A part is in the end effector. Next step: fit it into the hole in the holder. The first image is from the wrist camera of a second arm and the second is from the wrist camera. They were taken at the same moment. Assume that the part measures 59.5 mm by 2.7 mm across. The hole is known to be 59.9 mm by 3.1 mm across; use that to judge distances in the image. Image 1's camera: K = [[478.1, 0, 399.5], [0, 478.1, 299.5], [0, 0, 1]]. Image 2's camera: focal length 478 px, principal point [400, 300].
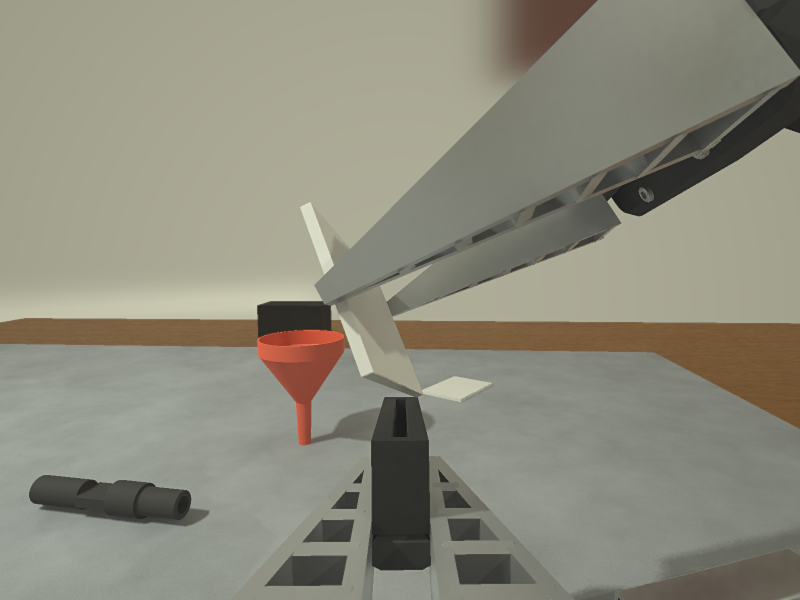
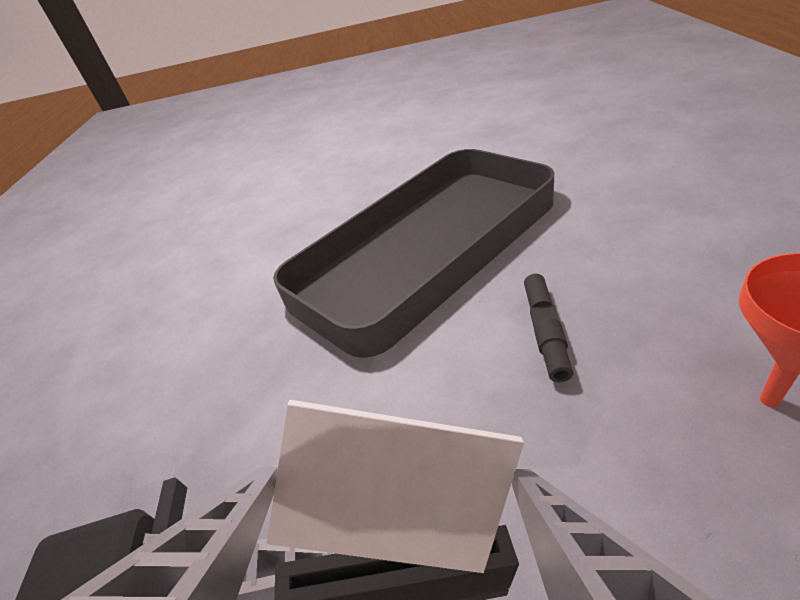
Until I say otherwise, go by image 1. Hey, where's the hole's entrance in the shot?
[400, 413]

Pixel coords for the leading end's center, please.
[399, 388]

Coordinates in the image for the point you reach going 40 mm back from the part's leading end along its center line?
[348, 256]

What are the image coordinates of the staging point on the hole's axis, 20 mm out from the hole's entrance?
[399, 338]

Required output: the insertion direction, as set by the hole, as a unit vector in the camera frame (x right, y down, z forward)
[0.01, 1.00, -0.08]

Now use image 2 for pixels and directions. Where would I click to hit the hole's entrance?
[397, 563]

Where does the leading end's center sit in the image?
[377, 555]

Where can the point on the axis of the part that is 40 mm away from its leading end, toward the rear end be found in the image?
[406, 427]

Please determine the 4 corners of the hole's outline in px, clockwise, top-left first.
[290, 576], [497, 540], [500, 551], [290, 588]

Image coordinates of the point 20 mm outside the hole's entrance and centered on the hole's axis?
[397, 531]

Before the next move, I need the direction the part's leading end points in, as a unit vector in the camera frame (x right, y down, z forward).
[-0.20, 0.94, 0.27]

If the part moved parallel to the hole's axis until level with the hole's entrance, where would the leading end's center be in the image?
[377, 566]

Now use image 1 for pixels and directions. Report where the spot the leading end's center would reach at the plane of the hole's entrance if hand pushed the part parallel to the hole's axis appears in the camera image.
[399, 416]

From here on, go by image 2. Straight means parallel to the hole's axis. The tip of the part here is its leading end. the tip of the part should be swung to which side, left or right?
right

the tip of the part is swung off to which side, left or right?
left

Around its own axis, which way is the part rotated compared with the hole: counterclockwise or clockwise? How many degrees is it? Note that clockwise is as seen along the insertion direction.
Clockwise, 10°

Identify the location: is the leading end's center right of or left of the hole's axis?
Left

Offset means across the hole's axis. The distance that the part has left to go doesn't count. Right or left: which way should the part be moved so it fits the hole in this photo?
right

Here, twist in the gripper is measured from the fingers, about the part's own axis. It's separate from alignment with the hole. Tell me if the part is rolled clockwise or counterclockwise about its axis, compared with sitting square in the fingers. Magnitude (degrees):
Counterclockwise, 2°

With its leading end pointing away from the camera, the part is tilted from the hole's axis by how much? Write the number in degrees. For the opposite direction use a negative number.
-23

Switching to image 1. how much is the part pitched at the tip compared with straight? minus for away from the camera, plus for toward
+16°
